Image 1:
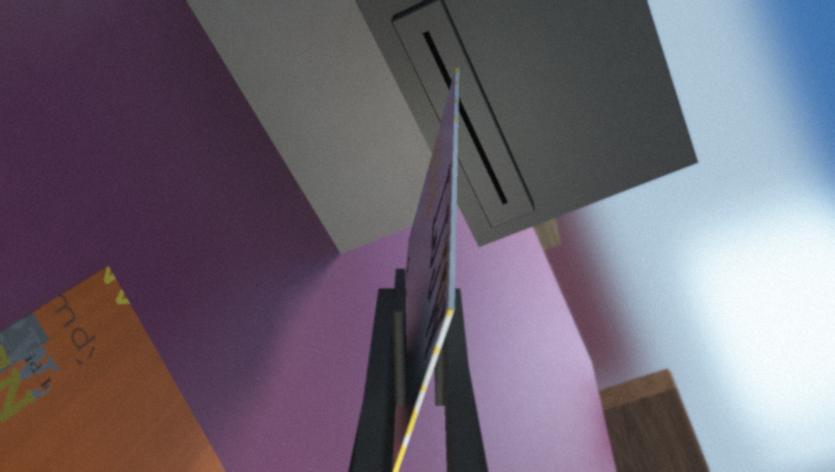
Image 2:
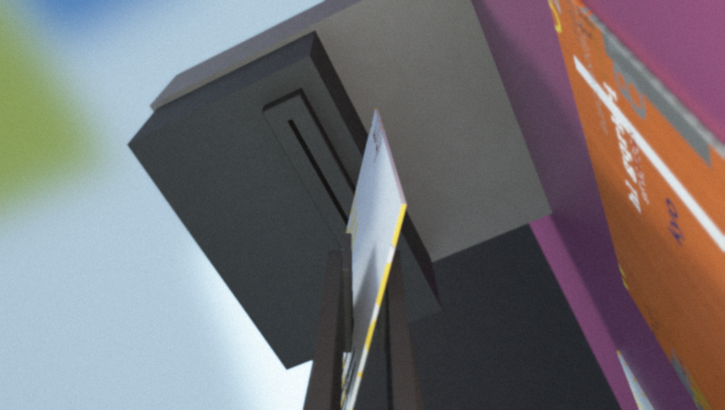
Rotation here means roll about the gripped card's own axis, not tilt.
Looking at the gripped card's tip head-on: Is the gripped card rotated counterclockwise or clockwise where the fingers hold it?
Counterclockwise

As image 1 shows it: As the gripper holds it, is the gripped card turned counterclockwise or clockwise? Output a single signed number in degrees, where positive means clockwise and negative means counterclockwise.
13

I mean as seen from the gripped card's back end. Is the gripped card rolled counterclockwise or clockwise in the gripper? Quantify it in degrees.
13 deg clockwise
